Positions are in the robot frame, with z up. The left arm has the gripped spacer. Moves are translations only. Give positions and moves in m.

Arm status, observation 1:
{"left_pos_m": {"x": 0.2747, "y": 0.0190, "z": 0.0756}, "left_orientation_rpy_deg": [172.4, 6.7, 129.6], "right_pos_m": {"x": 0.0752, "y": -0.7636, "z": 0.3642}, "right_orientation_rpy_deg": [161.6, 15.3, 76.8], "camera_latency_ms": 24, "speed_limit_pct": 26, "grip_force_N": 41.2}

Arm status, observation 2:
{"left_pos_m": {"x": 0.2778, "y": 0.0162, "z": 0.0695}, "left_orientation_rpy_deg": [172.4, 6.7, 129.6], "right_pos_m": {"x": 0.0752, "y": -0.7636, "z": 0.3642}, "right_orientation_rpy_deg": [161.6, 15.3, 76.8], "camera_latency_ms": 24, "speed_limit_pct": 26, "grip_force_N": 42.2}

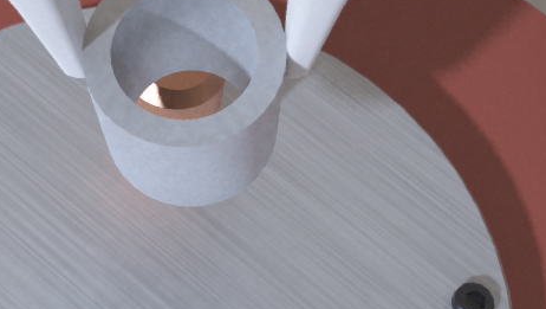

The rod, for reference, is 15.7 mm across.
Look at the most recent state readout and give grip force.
42.2 N
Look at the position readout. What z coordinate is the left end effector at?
0.0695
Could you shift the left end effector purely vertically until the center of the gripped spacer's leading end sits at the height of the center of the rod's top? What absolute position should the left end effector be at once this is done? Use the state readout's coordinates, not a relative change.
{"x": 0.2778, "y": 0.0162, "z": 0.0641}
